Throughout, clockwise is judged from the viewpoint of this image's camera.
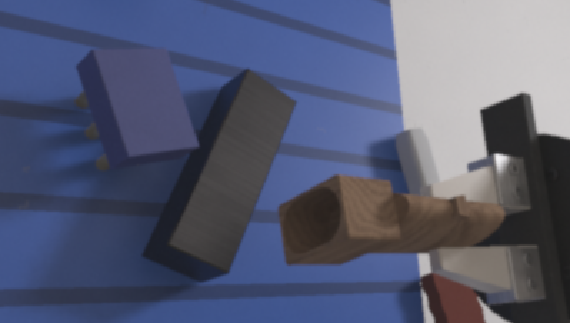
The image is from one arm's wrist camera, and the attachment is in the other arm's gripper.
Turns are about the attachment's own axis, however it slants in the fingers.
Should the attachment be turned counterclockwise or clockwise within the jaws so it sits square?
clockwise

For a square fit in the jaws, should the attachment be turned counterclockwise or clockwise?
clockwise
